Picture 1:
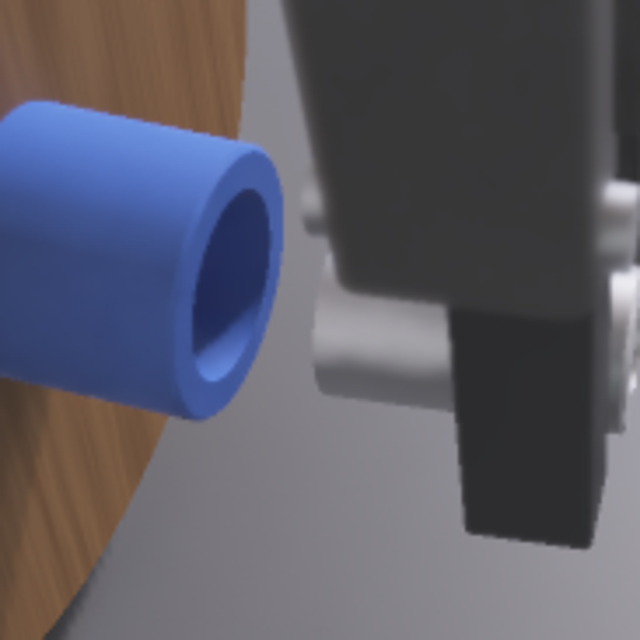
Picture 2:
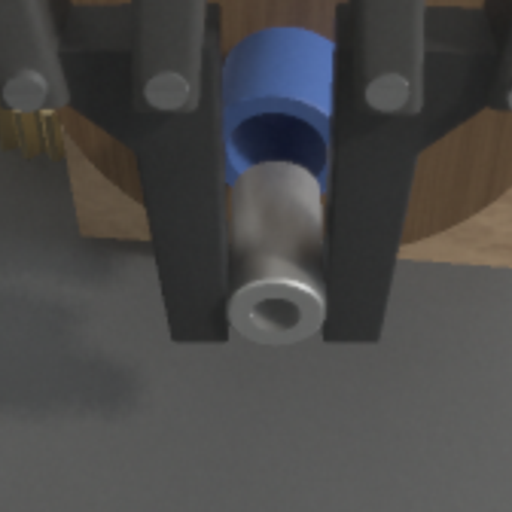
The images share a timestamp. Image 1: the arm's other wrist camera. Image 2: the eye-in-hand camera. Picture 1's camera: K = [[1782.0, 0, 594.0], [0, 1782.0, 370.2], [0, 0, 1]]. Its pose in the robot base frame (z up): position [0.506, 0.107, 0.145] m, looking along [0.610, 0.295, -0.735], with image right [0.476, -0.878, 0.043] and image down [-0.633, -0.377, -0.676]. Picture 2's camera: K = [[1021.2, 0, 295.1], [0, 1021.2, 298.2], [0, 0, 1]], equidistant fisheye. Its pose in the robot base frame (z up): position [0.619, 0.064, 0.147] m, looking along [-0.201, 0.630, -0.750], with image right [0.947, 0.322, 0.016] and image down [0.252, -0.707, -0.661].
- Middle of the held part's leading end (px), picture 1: (336, 313)
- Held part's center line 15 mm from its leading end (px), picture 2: (275, 269)
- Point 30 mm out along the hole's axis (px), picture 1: (612, 368)
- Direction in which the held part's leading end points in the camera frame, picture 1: [-0.99, -0.13, 0.10]
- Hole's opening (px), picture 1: (232, 285)
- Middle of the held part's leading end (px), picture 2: (276, 195)
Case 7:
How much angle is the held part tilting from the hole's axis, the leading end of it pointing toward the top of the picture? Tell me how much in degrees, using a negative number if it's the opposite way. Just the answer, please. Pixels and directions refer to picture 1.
-5
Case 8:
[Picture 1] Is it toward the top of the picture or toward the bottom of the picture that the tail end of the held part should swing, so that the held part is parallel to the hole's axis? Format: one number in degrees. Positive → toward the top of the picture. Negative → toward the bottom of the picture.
-5
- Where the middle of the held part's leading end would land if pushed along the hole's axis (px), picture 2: (281, 159)
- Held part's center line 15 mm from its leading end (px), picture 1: (528, 337)
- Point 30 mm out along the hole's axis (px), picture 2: (254, 302)
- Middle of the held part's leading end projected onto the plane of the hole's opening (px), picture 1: (238, 291)
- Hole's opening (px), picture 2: (277, 152)
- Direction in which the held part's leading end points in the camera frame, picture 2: [-0.01, -0.73, 0.68]
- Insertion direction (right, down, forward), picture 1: [-0.97, -0.21, 0.14]
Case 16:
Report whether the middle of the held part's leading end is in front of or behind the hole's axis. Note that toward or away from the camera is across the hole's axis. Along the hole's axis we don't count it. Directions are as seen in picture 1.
Behind
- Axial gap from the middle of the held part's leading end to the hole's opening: 8 mm
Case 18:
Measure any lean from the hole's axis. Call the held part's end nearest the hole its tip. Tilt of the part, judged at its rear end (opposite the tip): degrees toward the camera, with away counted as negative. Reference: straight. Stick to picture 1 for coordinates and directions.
-3°
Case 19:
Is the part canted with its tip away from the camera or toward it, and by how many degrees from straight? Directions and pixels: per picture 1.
Tip toward the camera, 3°
